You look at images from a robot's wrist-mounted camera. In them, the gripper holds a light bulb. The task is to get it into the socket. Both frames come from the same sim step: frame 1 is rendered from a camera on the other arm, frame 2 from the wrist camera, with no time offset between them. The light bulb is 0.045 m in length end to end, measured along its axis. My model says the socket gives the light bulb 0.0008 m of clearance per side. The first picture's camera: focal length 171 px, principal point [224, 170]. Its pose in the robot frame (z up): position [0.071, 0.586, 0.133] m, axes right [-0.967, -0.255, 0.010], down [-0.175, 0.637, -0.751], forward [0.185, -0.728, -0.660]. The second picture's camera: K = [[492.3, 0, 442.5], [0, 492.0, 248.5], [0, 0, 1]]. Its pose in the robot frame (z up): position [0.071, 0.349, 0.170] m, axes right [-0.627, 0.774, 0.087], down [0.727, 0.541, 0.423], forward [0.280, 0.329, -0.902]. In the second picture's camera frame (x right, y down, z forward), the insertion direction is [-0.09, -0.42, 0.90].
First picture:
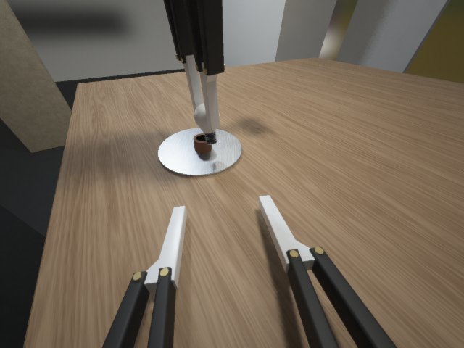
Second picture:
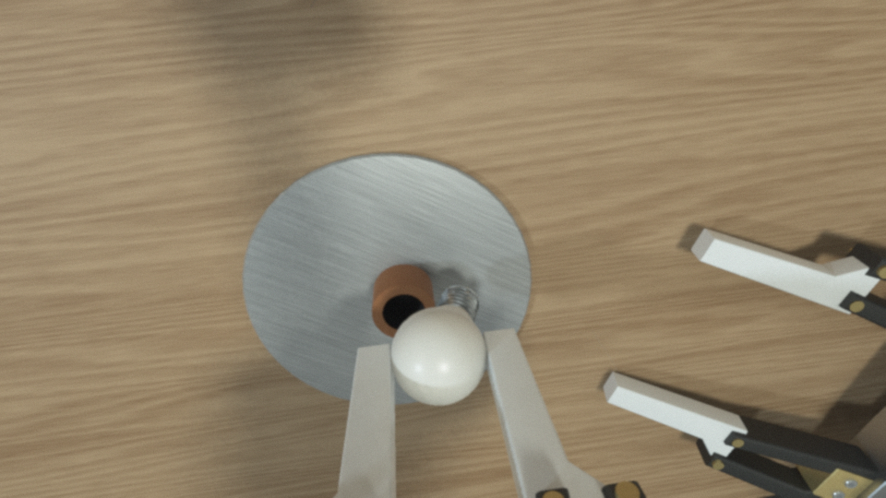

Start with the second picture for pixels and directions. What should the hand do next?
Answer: Tilt the light bulb's back end 19.1° right, pivoting on its leading end. Shift the light bulb 20.6 mm left and 3.2 mm away from the camera. Then slide it straight in.
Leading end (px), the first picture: [211, 143]
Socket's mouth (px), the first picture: [202, 137]
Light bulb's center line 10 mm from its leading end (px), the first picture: [210, 135]
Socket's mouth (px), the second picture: [403, 312]
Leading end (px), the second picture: [460, 300]
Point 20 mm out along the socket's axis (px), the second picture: [404, 346]
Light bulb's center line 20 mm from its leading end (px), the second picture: [447, 333]
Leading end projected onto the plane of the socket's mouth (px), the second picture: [459, 297]
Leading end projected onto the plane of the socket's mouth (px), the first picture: [211, 145]

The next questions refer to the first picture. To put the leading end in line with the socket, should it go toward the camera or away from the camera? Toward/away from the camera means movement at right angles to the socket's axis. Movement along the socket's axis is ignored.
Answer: Away

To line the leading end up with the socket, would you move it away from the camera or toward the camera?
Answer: Away
